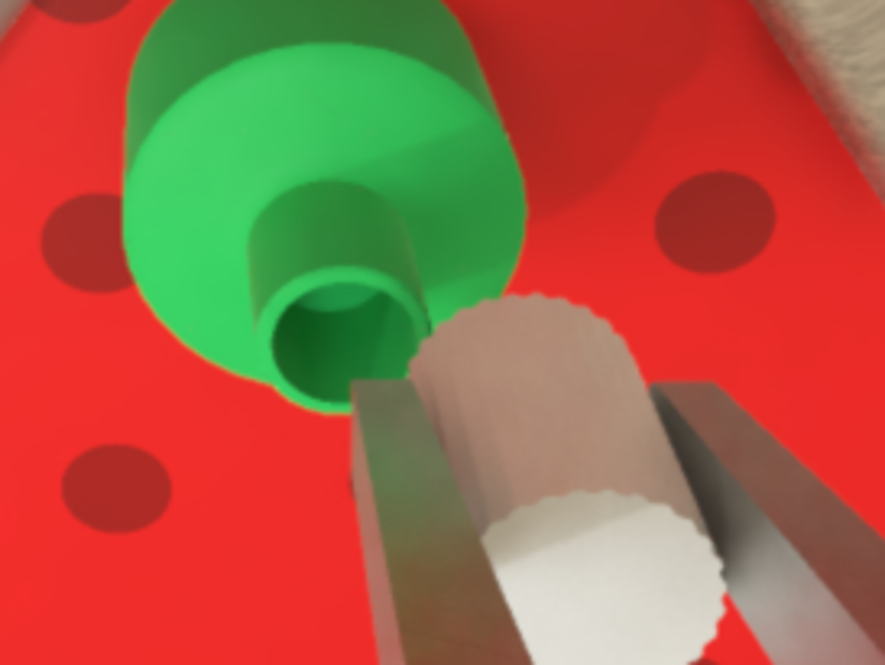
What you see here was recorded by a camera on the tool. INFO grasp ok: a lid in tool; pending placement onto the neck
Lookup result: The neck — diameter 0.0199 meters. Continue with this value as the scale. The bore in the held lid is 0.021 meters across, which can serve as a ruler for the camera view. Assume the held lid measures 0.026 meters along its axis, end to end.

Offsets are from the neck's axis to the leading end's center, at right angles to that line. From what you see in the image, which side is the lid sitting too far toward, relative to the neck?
The right
